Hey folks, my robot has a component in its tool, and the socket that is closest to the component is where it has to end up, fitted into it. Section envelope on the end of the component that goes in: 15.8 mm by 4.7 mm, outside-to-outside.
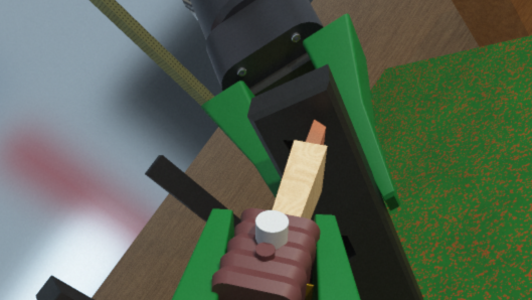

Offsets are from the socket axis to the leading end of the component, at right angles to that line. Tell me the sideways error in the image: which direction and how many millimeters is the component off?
Right, 7.4 mm
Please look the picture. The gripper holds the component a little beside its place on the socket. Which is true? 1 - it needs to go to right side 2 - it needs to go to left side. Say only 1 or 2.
2
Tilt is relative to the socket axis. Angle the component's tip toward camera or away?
away
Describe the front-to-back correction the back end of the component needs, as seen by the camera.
Leaning toward the camera
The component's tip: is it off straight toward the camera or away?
Toward, by 5.3°.
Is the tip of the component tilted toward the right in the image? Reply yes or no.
yes
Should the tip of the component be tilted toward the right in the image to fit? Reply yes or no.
no
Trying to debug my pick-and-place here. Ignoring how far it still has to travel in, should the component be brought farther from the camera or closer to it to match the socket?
Farther
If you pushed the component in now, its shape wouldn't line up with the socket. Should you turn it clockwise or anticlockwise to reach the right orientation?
Turn it anticlockwise.
